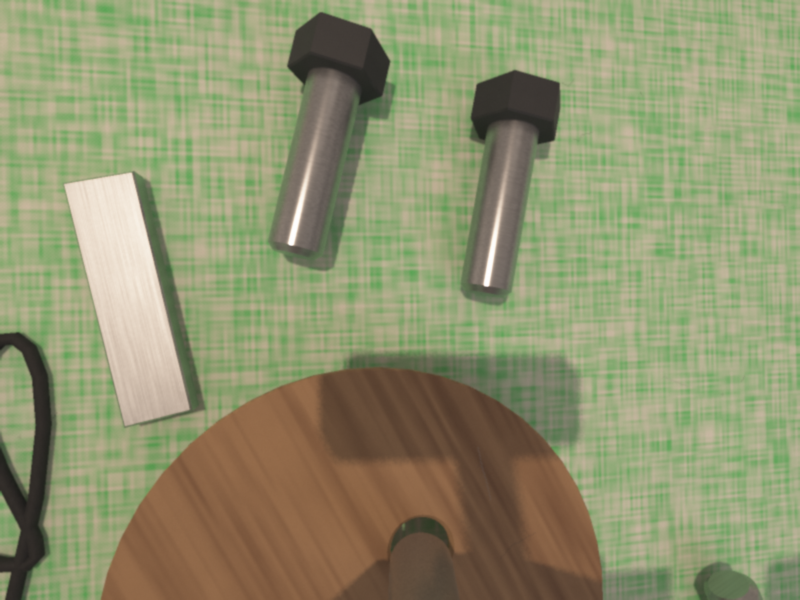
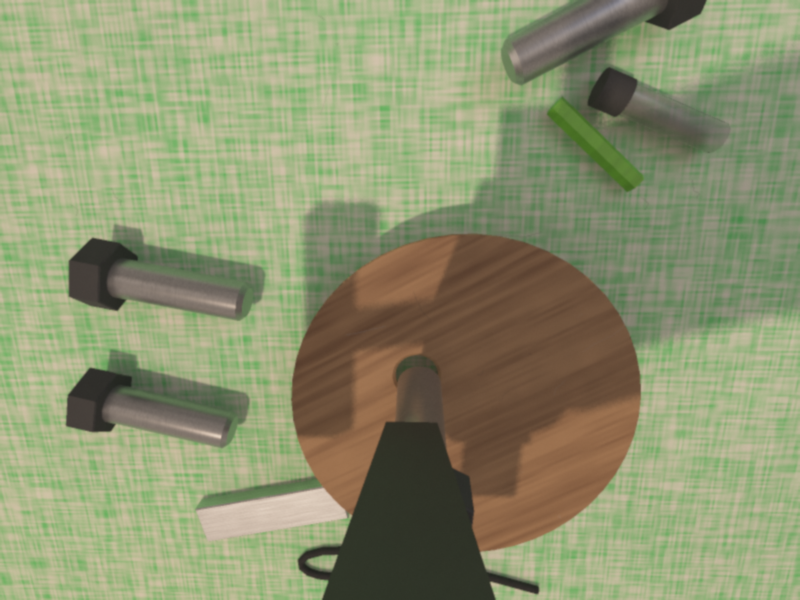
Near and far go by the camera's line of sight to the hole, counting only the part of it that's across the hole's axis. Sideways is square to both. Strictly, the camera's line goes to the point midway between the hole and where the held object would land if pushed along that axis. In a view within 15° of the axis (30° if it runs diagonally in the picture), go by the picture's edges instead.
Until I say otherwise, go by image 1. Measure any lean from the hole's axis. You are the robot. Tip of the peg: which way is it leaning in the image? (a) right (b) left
a

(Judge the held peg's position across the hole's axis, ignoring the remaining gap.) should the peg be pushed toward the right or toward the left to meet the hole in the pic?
toward the right

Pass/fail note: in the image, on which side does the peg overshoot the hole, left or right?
Left

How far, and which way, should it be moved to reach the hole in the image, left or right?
1.1 mm right
